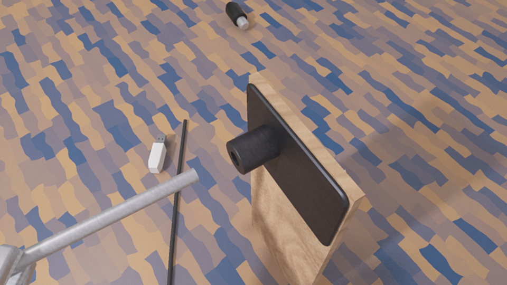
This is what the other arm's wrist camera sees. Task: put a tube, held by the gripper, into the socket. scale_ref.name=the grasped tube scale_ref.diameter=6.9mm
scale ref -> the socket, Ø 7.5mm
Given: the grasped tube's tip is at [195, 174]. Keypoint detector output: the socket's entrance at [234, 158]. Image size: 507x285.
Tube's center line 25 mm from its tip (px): [145, 198]
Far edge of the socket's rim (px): [233, 159]
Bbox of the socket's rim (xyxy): [230, 151, 239, 166]
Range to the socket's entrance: 16.8 cm
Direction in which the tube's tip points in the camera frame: [0.85, -0.41, 0.33]
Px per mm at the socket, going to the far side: 0.5
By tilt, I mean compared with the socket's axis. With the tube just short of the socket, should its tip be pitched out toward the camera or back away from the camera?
Out toward the camera
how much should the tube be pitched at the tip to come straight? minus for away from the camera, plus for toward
+2°
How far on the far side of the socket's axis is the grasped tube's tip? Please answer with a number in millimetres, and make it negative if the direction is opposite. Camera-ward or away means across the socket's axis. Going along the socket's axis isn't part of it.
+12.3
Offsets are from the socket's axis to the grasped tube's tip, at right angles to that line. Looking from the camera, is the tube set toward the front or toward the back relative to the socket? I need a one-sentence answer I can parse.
It is set toward the back.
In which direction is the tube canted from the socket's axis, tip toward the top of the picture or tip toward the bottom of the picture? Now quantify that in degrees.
1° down
